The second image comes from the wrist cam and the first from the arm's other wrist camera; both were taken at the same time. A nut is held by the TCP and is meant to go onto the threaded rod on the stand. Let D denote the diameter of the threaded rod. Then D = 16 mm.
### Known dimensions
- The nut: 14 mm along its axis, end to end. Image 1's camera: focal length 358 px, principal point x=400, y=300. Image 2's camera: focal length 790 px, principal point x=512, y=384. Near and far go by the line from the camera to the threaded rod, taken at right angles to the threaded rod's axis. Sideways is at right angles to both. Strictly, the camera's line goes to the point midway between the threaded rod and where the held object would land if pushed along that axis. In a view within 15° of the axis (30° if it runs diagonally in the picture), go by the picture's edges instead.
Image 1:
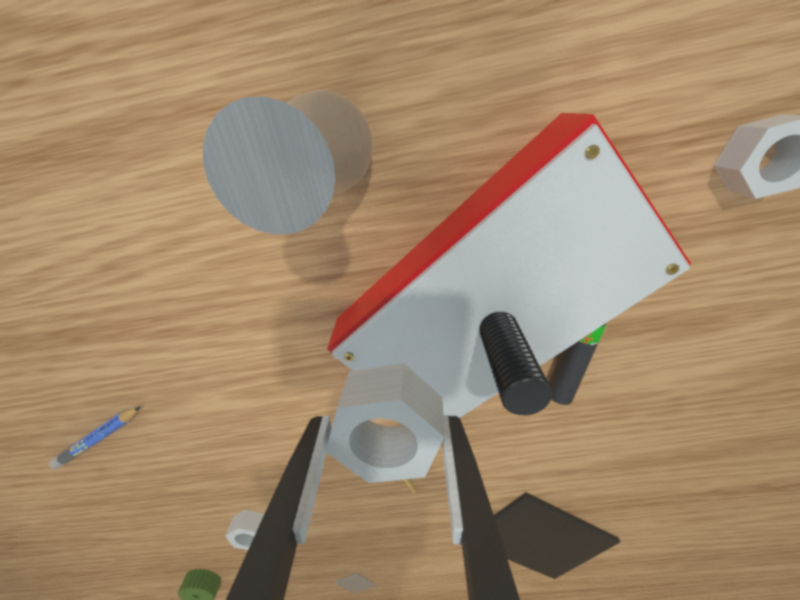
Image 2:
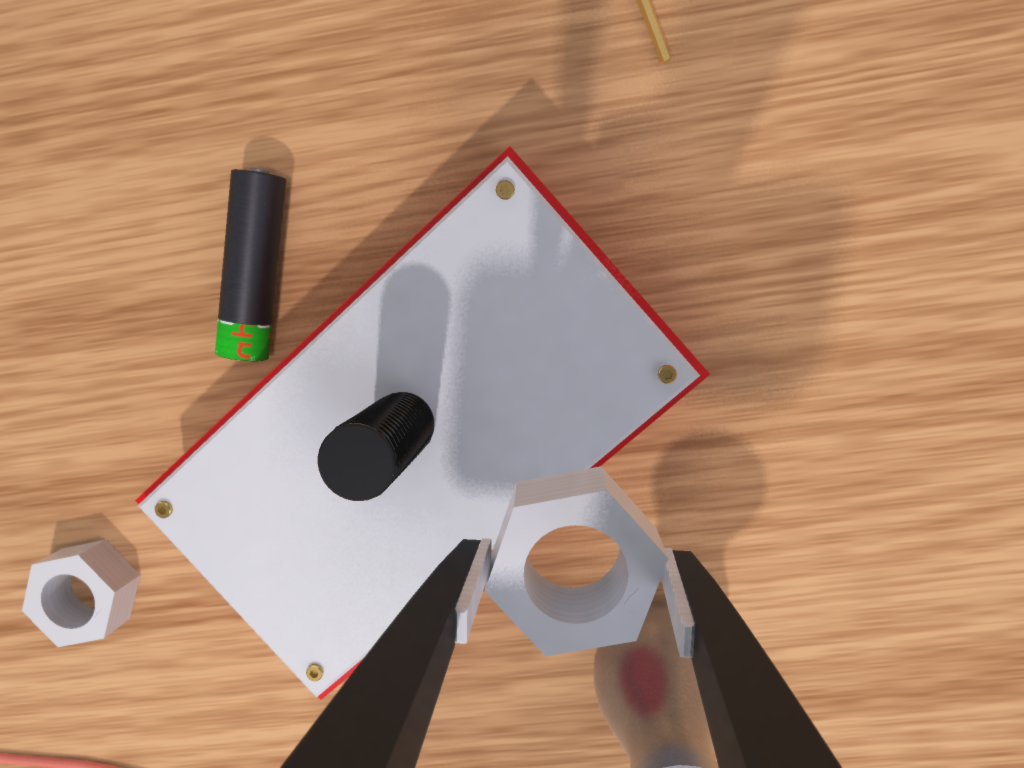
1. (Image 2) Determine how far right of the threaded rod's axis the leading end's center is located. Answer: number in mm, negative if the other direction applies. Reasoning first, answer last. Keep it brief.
Leading end at x=572, y=542, threaded rod at x=355, y=463
Gap along the axis ≈ 11.5 mm
Pushed straight on, it lands at x=573, y=522
Its miss has a component of 219.5 px right
Scale that way ≈ 5.23 px/mm
Offset = 219.5 / 5.23 = 42.0 mm
So: 42.0
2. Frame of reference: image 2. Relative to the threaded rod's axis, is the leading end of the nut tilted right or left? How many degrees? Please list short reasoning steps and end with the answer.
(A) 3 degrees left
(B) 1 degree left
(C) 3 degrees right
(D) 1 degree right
Leading end at x=572, y=542
10 mm back along its center line: x=574, y=565
If it were straight, that would be at x=571, y=563
The difference has a component of 4.0 px right
At about 6.16 px/mm, that's 4.0 / 6.16 = 0.6 mm
Its back end leans asin(0.6 / 10) = 3° that way, so its leading end points left
So: A
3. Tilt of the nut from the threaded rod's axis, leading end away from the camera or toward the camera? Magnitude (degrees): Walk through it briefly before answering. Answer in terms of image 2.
Leading end at x=572, y=542
10 mm back along its center line: x=574, y=565
If it were straight, that would be at x=571, y=563
The difference has a component of 0.3 px away from the camera
At about 5.89 px/mm, that's 0.3 / 5.89 = 0.1 mm
Its back end leans asin(0.1 / 10) = 1° that way, so its leading end points toward the camera
So: Toward, 1 degree
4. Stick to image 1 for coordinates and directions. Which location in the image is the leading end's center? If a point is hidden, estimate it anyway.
x=388, y=404
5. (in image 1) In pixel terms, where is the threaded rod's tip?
x=527, y=398
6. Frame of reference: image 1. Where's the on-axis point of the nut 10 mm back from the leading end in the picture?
x=384, y=432
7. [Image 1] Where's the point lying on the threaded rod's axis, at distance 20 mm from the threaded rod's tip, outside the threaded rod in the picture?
x=550, y=453
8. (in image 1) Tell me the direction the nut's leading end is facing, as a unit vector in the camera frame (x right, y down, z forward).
[0.07, -0.45, 0.89]
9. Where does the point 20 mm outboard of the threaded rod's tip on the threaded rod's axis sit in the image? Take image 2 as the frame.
x=321, y=491
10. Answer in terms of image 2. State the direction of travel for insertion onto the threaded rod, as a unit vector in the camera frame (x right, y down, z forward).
[0.09, -0.14, 0.99]
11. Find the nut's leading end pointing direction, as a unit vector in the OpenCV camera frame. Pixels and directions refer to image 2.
[0.04, -0.18, 0.98]
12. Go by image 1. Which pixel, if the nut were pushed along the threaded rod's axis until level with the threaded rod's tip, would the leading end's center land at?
x=390, y=376
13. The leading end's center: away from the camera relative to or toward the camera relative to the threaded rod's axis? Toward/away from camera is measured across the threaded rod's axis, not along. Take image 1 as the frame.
Toward
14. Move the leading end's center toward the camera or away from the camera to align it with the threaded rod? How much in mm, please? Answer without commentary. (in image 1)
Away, 17.6 mm
